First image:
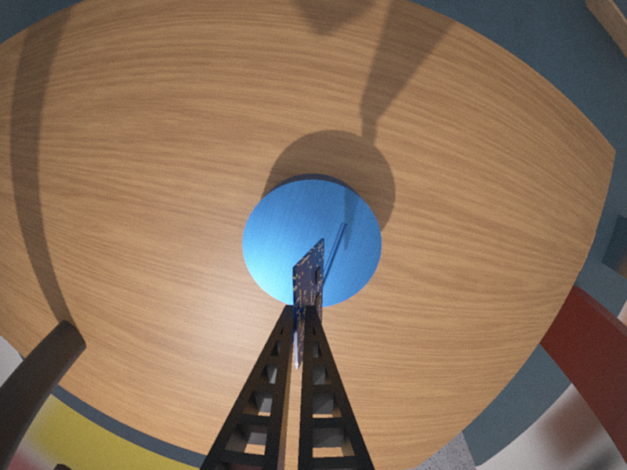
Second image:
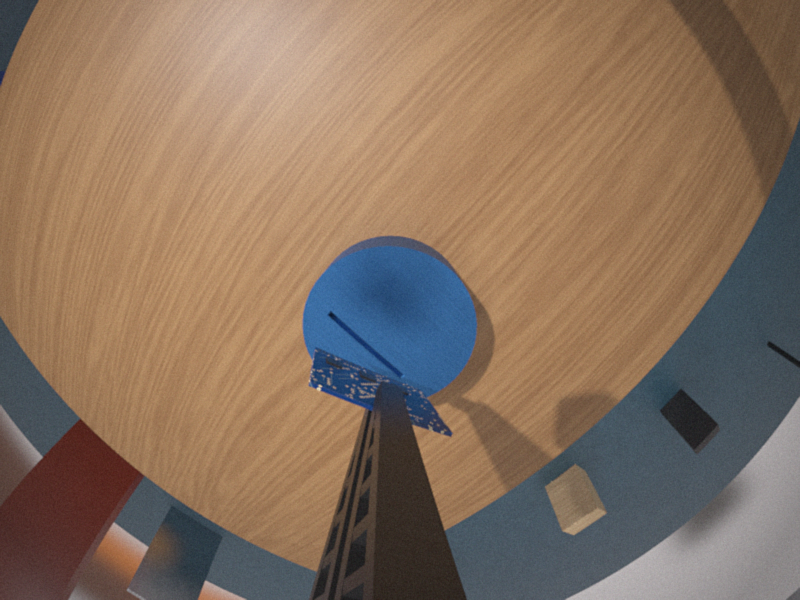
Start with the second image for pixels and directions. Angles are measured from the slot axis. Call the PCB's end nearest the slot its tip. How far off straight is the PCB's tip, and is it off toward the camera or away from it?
15°, away from the camera
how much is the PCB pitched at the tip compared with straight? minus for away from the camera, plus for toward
-15°
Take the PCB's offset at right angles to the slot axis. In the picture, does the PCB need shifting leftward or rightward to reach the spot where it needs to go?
It needs shifting leftward.
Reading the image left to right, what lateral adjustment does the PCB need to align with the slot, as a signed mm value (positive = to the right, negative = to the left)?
-3.5 mm
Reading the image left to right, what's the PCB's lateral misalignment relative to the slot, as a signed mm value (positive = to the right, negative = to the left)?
+3.5 mm
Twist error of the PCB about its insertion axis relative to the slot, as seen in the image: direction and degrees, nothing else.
counterclockwise 18°
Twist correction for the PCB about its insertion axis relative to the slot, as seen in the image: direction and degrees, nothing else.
clockwise 18°
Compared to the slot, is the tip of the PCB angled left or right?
Left.
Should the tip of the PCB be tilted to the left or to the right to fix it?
The tip should be tilted to the right.
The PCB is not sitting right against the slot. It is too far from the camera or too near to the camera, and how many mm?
Too near to the camera, by 5.9 mm.
